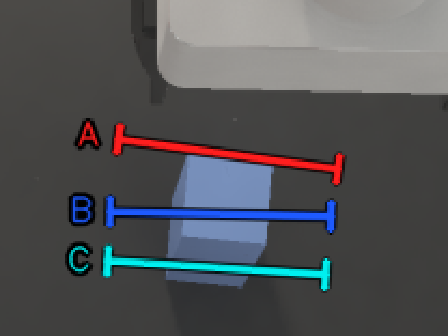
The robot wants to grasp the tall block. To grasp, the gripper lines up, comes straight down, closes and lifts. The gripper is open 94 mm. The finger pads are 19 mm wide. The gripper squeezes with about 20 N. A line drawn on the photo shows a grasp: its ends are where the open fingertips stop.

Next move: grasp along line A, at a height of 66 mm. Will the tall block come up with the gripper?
Yes.
